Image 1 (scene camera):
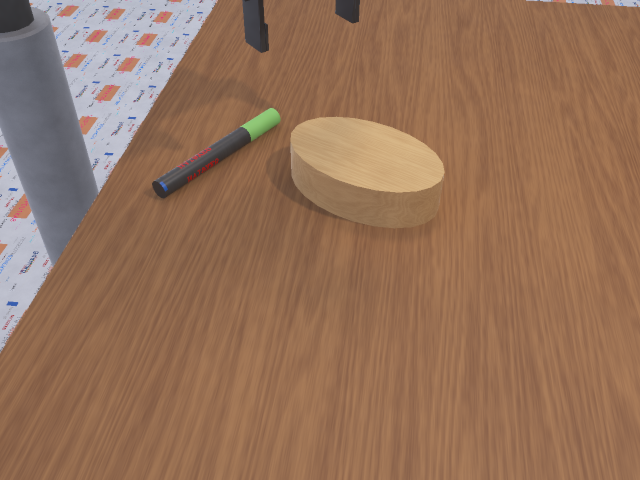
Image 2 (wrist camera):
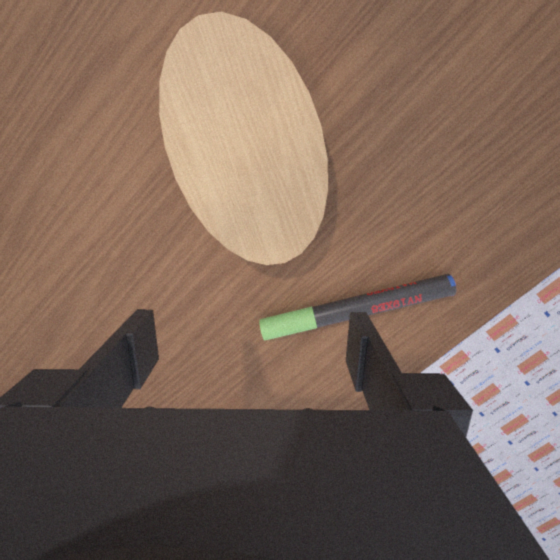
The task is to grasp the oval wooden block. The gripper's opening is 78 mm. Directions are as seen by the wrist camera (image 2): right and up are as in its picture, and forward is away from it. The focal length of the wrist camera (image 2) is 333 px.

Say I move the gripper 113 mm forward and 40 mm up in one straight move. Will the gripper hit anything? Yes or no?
Yes

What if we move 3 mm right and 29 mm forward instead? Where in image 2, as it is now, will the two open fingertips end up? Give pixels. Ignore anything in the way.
(184, 325) and (341, 327)

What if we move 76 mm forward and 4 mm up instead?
(201, 309) and (323, 310)
